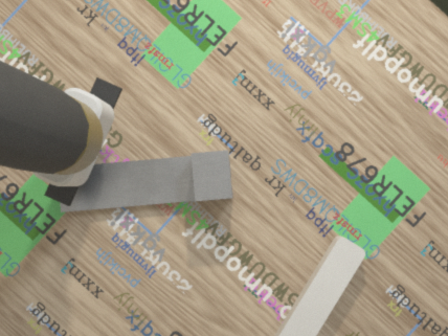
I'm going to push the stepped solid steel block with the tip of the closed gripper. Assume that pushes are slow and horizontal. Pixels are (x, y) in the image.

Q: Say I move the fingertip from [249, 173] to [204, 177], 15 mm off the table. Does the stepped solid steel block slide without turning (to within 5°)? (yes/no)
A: yes
